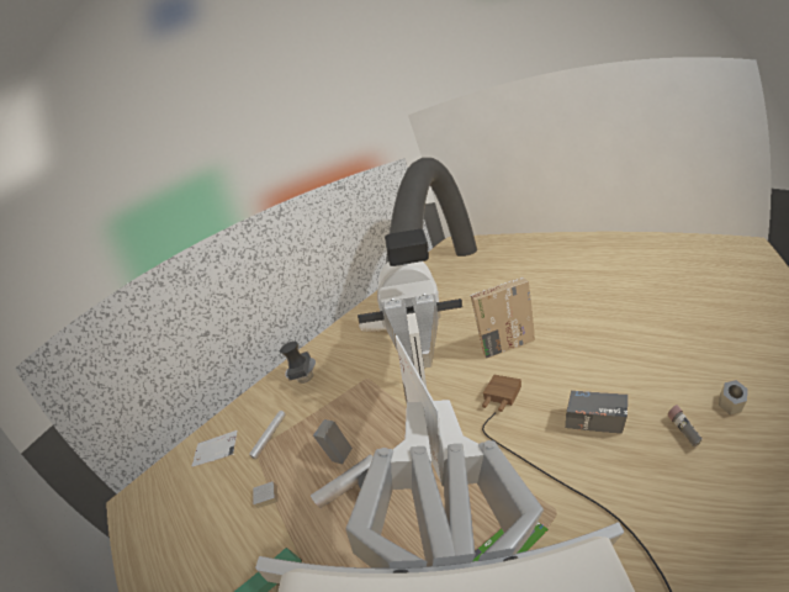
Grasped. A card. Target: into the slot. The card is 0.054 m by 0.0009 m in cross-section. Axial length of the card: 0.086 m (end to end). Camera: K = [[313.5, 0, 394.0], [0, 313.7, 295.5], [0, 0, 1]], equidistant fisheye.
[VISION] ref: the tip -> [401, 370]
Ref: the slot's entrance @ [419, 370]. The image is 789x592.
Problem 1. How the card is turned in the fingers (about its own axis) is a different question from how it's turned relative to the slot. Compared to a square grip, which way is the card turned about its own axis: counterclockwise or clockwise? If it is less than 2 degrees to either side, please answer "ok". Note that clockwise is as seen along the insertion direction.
Counterclockwise
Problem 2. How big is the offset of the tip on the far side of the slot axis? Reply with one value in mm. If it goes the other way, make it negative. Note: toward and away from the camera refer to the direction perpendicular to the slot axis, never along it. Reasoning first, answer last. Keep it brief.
Tip at [401, 370], slot at [419, 370]
Gap along the axis ≈ 2.9 mm
Pushed straight in, it lands at [401, 368]
Its miss has a component of 4.2 px closer to the camera
Scale that way ≈ 1.18 px/mm
Offset = 4.2 / 1.18 = 3.6 mm
Answer: -3.6
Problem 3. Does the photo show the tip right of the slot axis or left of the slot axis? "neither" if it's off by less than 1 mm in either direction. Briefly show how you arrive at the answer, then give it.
Tip at [401, 370], slot at [419, 370]
Gap along the axis ≈ 2.9 mm
Pushed straight in, it lands at [401, 368]
Its miss has a component of 18.2 px left
Scale that way ≈ 1.4 px/mm
Offset = 18.2 / 1.4 = 13.0 mm
Answer: Left
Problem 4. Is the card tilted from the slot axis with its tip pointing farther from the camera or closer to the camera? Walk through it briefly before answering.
Tip at [401, 370]
50 mm back along its center line: [420, 411]
If it were straight, that would be at [404, 416]
The difference has a component of 2.2 px closer to the camera
At about 1.32 px/mm, that's 2.2 / 1.32 = 1.7 mm
Its tail end leans asin(1.7 / 50) = 2° that way, so its tip points farther from the camera
Answer: Farther
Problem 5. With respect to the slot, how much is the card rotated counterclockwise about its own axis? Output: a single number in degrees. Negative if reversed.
-2
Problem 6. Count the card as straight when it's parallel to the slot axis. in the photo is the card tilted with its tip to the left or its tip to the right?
left
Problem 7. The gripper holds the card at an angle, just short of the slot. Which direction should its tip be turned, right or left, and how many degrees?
Right, 11 degrees
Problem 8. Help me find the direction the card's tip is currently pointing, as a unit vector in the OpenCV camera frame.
[-0.20, -0.26, 0.95]
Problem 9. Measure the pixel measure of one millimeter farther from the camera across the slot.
1.2
